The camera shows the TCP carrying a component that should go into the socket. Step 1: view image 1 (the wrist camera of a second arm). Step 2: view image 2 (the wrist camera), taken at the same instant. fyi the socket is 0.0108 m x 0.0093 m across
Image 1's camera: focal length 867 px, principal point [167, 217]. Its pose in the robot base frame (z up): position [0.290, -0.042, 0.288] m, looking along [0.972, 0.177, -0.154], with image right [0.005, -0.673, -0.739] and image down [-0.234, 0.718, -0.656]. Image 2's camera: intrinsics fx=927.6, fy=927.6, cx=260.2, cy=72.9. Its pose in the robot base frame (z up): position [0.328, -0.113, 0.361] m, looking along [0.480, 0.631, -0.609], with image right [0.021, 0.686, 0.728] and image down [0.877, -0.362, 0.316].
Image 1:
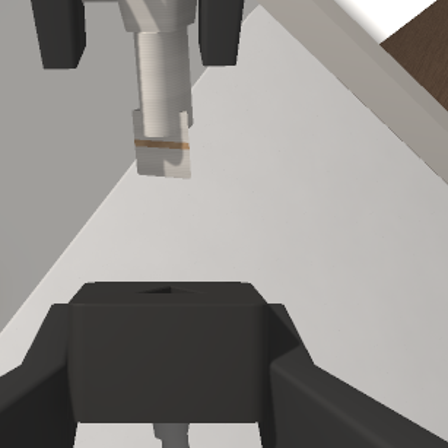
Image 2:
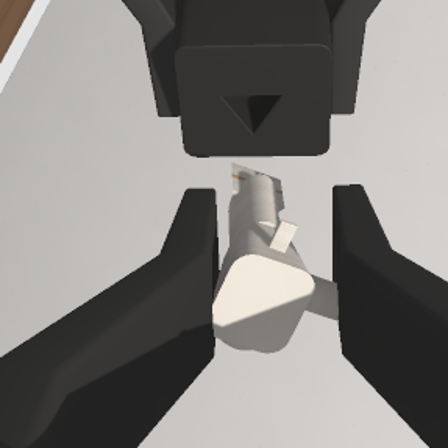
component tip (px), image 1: [171, 171]
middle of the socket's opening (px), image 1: [171, 290]
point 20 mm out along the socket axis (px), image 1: [171, 157]
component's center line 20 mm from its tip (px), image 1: [161, 37]
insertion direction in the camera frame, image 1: [0.00, 1.00, 0.04]
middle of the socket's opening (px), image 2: [252, 109]
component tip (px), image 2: [250, 182]
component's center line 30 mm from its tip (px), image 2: [258, 285]
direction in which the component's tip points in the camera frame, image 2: [-0.05, -0.35, 0.93]
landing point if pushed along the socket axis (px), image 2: [252, 109]
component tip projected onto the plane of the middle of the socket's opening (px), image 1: [171, 290]

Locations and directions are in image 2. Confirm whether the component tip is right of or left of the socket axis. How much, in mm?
0.0 mm

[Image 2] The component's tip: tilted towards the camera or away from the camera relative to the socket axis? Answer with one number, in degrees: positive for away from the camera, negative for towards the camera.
19.6

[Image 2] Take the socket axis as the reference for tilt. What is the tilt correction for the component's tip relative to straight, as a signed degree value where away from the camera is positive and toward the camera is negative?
-19.6°

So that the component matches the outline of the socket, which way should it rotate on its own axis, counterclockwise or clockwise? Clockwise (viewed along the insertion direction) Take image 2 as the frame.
counterclockwise

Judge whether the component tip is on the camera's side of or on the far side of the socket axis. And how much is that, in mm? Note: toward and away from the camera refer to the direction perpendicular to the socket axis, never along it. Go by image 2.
far side, 0.1 mm

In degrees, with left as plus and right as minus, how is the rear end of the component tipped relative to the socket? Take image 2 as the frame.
-3.0°
